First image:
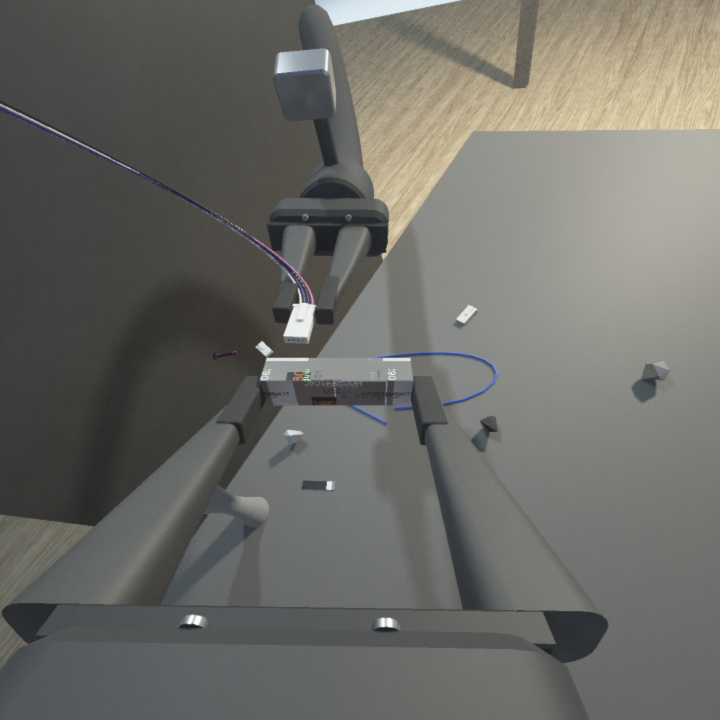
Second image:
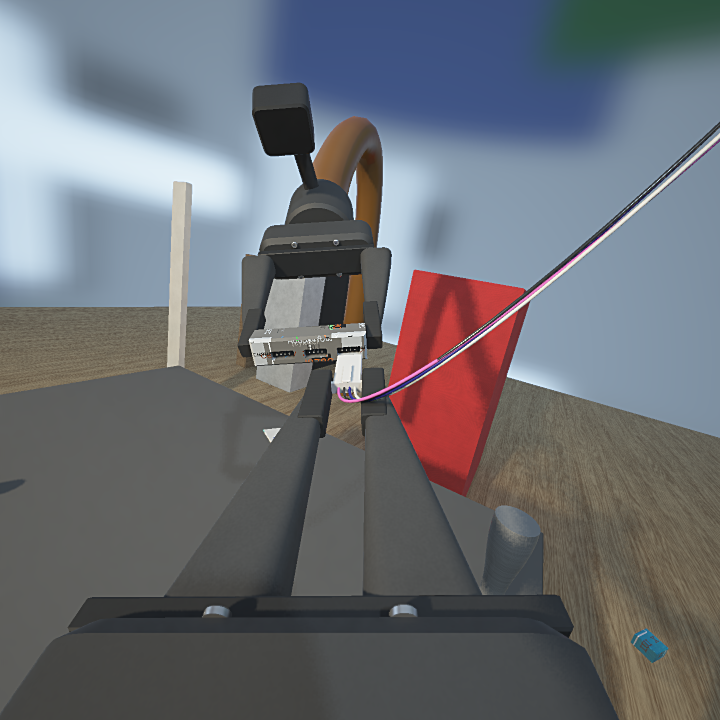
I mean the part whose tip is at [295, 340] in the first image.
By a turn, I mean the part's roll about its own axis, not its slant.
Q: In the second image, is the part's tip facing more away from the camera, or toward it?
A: away
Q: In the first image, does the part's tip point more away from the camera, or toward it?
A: toward
